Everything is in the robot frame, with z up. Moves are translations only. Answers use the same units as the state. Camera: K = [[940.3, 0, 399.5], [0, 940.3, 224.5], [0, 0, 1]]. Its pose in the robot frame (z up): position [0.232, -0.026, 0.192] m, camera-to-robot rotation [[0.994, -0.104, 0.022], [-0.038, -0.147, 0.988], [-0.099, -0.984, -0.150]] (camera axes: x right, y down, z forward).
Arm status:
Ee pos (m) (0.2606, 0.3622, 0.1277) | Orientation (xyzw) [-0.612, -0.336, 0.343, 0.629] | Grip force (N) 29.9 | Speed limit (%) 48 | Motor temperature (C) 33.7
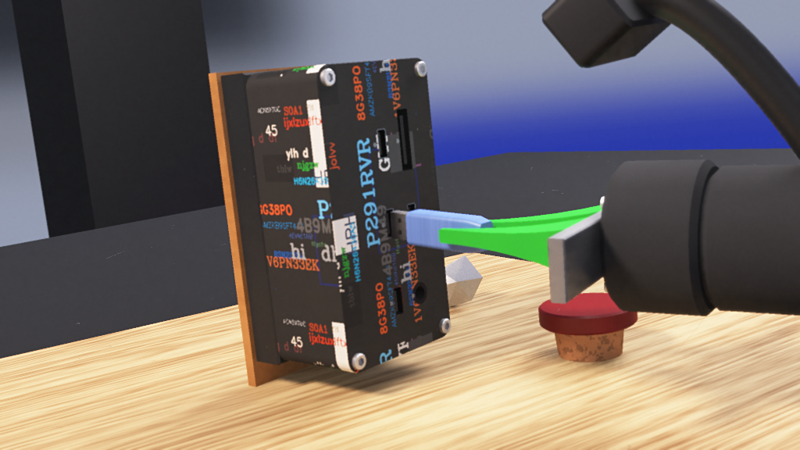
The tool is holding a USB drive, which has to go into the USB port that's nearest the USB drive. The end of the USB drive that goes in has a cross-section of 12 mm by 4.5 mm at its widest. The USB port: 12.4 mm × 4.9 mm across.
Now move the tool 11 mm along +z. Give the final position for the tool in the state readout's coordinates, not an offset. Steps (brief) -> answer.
Now at (0.2606, 0.3622, 0.1277)
Move by (0.0000, 0.0000, 0.0110)
x: 0.2606 + 0.0000 = 0.2606
y: 0.3622 + 0.0000 = 0.3622
z: 0.1277 + 0.0110 = 0.1387
Answer: (0.2606, 0.3622, 0.1387)
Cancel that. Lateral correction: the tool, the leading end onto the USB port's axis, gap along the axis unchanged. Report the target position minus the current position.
(0.0006, 0.0007, 0.0003)
